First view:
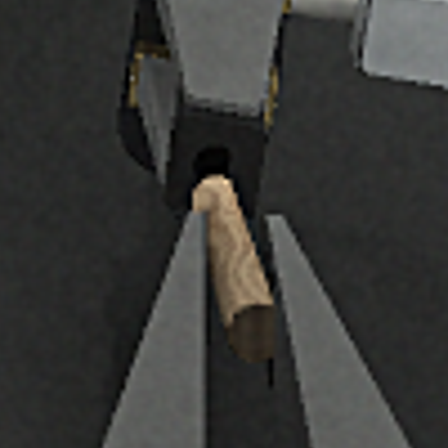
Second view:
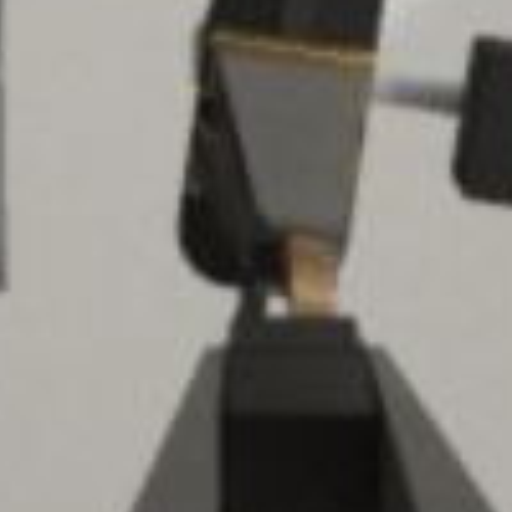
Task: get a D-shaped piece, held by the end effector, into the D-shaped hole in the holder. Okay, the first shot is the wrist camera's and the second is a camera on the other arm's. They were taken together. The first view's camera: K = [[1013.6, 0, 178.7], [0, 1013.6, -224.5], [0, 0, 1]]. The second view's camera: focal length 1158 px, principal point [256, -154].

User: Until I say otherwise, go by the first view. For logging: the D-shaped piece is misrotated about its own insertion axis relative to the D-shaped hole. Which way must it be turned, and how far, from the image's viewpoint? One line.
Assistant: clockwise 9 degrees

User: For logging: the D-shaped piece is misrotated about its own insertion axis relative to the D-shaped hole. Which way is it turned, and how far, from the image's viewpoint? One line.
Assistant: counterclockwise 9 degrees

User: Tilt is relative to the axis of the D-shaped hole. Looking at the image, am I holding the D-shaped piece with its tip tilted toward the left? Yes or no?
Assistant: Yes

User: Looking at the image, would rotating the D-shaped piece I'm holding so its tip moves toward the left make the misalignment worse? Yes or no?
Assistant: Yes

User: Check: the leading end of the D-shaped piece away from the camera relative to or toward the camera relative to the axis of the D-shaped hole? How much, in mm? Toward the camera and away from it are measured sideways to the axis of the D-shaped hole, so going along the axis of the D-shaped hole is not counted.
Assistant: Toward, 4.3 mm

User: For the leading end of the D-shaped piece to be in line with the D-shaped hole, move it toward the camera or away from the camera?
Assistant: Away

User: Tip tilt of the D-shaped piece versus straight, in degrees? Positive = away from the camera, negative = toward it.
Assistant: -2°
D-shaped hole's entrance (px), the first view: [215, 167]
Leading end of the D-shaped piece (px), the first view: [215, 200]
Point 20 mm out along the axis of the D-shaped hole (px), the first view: [216, 207]
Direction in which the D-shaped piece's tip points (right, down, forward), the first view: [-0.11, -0.03, 0.99]
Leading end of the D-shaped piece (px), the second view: [312, 315]
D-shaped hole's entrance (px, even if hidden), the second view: [293, 380]
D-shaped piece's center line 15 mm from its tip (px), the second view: [307, 272]
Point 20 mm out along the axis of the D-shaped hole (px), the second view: [289, 325]
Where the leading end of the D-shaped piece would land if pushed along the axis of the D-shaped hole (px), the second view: [320, 386]
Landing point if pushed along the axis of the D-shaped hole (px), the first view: [214, 147]
